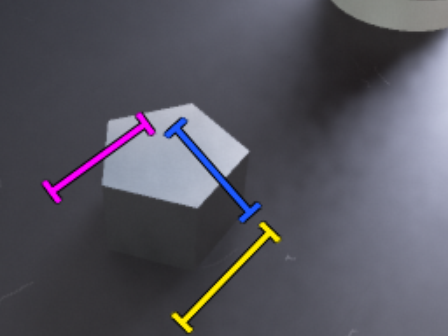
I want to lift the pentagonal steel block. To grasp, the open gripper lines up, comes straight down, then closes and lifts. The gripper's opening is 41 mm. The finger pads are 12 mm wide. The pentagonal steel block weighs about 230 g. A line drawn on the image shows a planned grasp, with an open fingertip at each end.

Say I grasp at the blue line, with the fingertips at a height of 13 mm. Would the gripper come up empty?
No.
